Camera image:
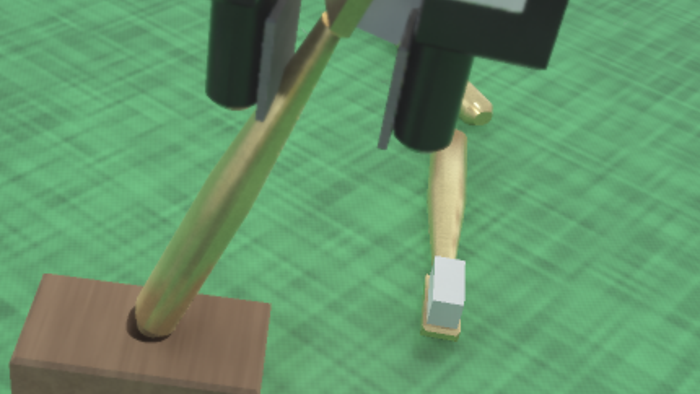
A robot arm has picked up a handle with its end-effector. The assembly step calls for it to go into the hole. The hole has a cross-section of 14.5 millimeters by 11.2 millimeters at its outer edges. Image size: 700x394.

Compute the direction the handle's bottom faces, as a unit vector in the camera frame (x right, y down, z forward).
[-0.44, 0.63, 0.64]

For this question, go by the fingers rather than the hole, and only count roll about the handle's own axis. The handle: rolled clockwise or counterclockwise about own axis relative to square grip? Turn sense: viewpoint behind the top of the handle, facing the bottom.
counterclockwise

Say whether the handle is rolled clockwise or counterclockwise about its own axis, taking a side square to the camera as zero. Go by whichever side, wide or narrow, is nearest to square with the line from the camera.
counterclockwise

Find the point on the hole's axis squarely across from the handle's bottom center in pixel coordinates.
(151, 317)

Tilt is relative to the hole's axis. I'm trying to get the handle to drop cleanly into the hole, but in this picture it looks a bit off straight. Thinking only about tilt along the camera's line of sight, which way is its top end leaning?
Toward the camera

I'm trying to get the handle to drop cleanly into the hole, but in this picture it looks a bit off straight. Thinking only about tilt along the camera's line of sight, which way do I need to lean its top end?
Away from the camera

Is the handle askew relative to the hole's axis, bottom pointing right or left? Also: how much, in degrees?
left, 21°

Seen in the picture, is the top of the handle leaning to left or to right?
right

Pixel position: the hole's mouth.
(151, 321)

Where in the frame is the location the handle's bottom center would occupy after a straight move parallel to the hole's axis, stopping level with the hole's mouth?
(148, 328)

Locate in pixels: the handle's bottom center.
(149, 324)

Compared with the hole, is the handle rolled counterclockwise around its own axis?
yes

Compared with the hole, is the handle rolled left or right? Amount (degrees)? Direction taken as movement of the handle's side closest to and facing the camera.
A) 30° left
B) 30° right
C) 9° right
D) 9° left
C

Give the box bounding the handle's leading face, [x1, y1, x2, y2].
[137, 311, 160, 337]

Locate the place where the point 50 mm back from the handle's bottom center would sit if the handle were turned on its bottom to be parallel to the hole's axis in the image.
(156, 140)

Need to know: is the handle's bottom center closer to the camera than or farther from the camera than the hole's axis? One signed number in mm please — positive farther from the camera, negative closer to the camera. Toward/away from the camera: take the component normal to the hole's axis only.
-2

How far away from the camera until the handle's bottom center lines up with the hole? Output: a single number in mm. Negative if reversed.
2

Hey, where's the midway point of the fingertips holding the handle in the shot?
(333, 101)

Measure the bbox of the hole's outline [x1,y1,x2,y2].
[125, 301, 176, 342]
